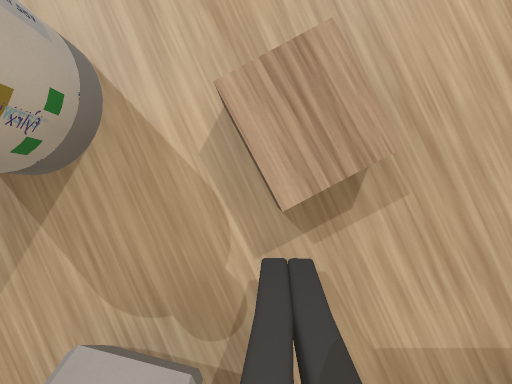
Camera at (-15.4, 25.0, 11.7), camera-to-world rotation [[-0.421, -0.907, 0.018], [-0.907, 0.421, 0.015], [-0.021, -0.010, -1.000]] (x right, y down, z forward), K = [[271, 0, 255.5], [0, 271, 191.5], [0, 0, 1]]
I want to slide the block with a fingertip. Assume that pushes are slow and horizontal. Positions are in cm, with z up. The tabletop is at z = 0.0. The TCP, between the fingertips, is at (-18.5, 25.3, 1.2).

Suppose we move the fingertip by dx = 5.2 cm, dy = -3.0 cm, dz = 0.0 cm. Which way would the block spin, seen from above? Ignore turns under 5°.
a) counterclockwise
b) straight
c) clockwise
c
